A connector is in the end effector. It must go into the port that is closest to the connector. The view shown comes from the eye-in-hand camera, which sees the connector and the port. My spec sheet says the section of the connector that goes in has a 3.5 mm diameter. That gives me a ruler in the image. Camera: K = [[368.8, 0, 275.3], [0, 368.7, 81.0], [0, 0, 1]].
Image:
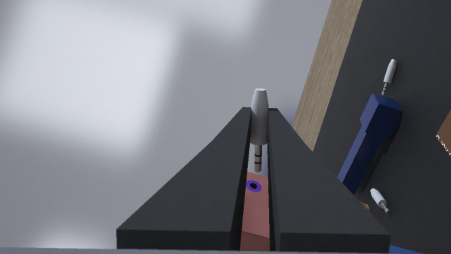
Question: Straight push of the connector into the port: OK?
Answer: Not yet. Tilt the connector's back end 18 degrees right and 11 degrees towards the camera, pivoting on its tip. Move the connector 1 mm right. Then push it straight in.
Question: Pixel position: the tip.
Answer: (257, 171)
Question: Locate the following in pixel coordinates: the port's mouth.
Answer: (253, 185)
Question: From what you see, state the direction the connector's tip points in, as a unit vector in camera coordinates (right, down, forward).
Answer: [-0.04, 0.99, 0.16]
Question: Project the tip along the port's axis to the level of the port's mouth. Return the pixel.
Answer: (252, 185)
